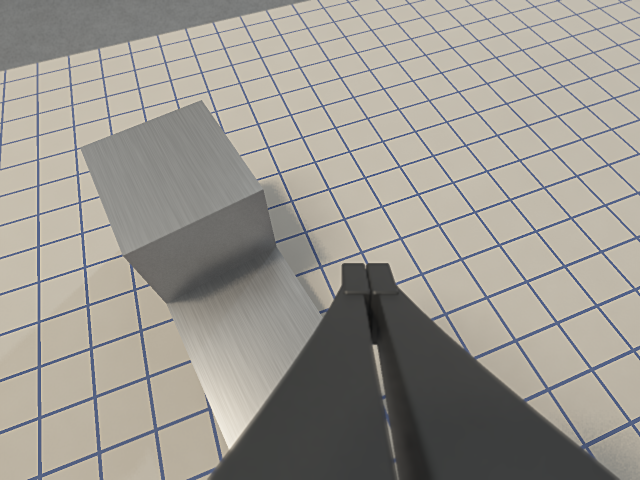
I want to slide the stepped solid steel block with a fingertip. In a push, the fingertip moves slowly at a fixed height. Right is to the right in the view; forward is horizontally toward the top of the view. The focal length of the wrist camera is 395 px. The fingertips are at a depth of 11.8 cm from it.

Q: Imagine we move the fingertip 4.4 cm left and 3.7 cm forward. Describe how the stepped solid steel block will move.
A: It slides, and turns counterclockwise by about 20° (seen from above).

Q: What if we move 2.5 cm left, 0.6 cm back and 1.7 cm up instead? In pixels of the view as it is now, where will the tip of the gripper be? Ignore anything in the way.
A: [274, 279]

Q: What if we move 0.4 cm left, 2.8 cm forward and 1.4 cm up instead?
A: [348, 183]

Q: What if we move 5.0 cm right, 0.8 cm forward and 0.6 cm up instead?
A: [534, 250]

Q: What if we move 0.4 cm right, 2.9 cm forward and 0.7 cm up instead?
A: [374, 195]
